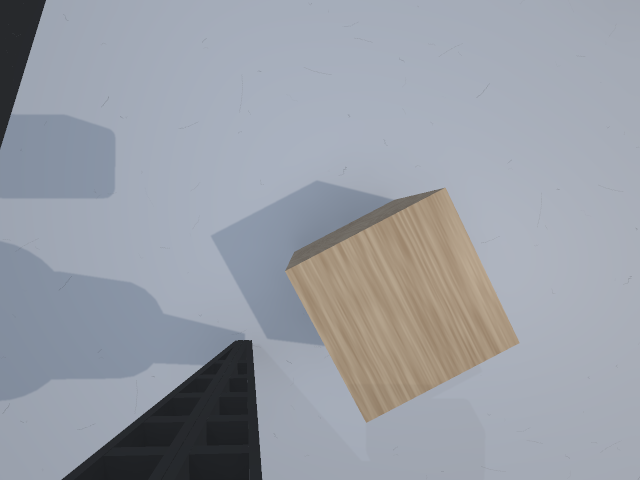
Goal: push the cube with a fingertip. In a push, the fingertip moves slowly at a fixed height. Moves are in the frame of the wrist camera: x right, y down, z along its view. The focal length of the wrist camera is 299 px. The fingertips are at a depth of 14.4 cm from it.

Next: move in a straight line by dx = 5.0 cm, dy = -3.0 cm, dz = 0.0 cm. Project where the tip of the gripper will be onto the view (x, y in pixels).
(348, 294)

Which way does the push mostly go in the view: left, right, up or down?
right

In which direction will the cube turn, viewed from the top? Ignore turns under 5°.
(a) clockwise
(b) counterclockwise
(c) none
c
